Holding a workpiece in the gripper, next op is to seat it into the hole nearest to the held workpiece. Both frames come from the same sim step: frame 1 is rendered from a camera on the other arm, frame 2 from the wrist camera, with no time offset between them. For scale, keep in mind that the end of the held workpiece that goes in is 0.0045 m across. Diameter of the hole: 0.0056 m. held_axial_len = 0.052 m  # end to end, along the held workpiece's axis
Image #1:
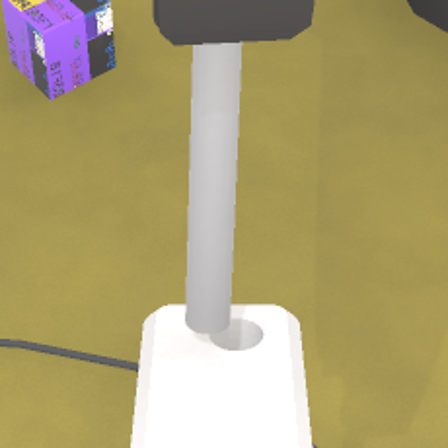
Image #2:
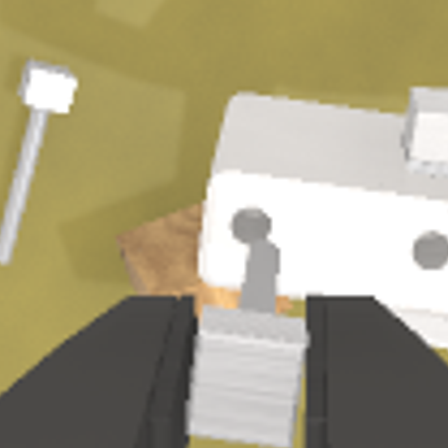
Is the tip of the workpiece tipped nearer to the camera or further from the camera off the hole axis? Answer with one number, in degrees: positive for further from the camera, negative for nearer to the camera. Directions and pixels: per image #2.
2
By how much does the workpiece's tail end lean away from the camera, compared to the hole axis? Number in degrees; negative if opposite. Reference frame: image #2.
-2
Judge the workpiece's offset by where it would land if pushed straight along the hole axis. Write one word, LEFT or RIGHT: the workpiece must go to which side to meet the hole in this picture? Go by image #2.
LEFT
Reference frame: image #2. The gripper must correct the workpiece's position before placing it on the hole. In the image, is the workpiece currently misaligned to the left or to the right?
To the right
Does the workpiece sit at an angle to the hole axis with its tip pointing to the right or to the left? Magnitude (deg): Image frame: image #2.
Right, 1°
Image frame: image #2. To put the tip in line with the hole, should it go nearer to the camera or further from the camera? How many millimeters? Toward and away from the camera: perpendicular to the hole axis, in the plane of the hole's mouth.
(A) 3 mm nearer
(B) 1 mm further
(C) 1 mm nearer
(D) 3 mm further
A
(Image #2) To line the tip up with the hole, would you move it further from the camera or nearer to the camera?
Nearer
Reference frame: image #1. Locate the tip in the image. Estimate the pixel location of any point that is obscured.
[207, 321]
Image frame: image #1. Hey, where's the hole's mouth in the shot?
[236, 334]
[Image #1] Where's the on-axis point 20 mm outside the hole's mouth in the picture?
[237, 158]
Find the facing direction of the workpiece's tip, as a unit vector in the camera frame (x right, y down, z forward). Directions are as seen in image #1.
[-0.03, 0.93, 0.35]
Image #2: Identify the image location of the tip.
[264, 255]
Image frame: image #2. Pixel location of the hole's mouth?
[251, 225]
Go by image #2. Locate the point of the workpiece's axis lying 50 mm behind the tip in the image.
[245, 385]
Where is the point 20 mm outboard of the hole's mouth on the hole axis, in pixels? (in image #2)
[245, 272]
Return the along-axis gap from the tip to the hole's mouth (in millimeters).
3 mm
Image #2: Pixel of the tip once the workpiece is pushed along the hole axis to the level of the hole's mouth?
[264, 248]
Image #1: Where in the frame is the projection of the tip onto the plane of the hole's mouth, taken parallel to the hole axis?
[207, 347]
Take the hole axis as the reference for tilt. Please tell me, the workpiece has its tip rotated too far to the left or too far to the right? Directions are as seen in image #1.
Too far to the left.
